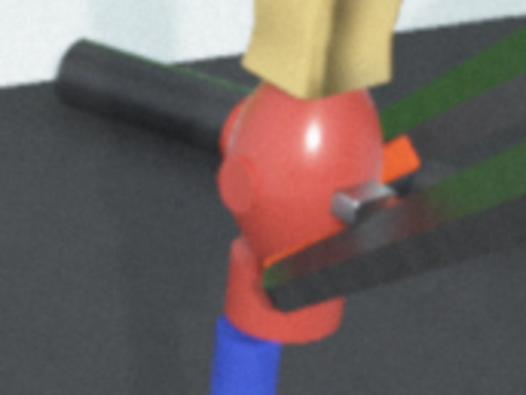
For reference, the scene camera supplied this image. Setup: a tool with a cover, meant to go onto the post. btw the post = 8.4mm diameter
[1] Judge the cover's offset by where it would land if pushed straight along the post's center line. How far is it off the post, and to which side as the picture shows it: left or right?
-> 3.9 mm to the right
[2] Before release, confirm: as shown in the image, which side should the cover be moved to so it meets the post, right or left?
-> Left
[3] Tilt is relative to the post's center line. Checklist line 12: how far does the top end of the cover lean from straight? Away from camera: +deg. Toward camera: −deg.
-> 4°
